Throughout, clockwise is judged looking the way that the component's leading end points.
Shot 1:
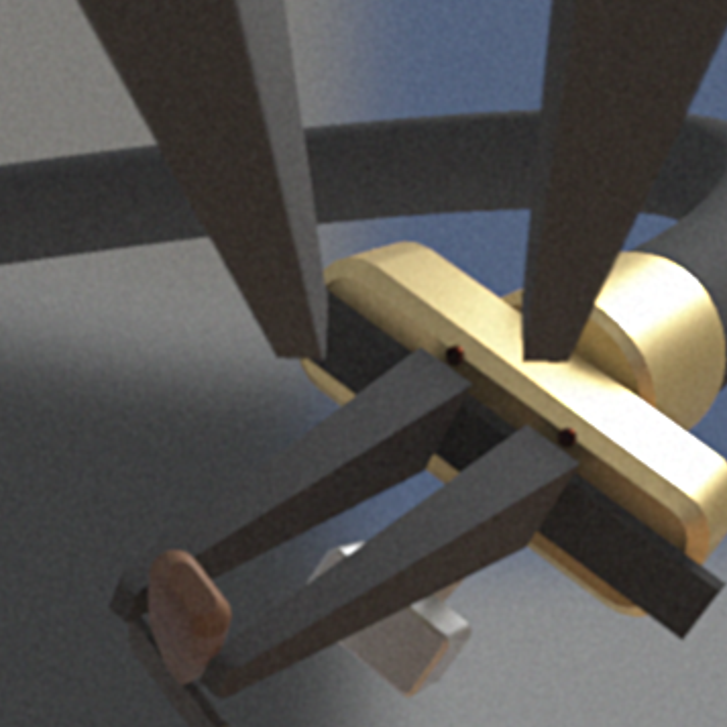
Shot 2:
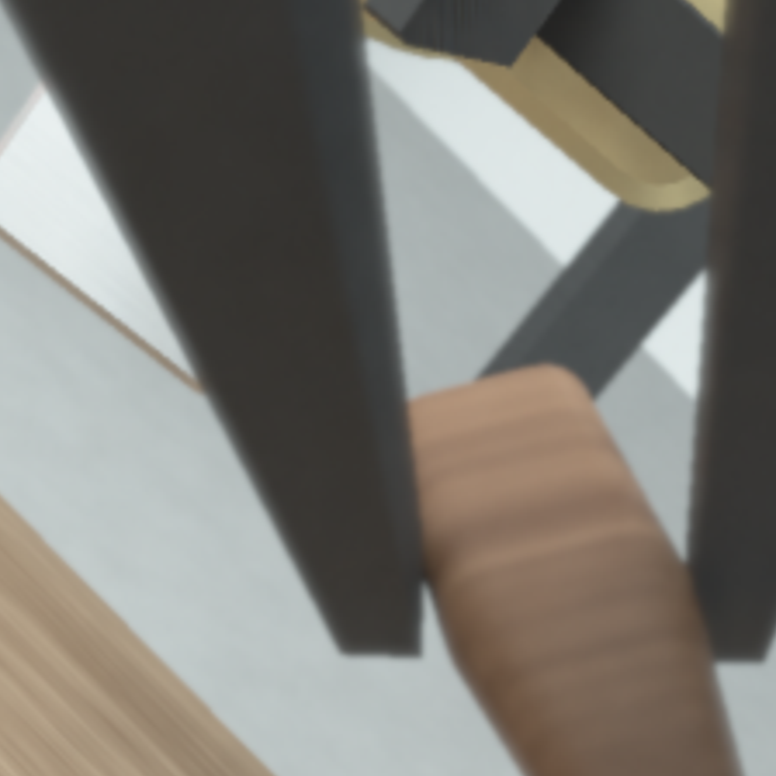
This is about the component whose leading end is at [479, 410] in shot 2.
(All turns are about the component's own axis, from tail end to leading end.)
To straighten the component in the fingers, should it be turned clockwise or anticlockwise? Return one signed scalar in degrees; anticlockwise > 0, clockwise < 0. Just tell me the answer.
-11

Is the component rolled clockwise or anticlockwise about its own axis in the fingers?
Anticlockwise
